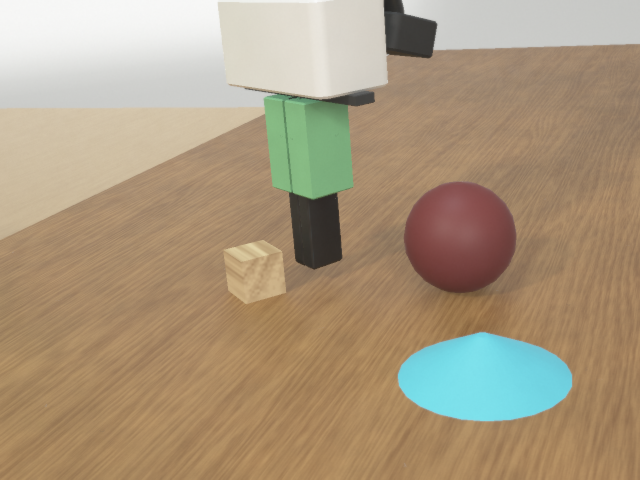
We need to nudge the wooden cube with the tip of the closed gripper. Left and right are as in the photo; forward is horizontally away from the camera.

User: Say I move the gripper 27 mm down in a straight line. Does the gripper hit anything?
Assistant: Yes
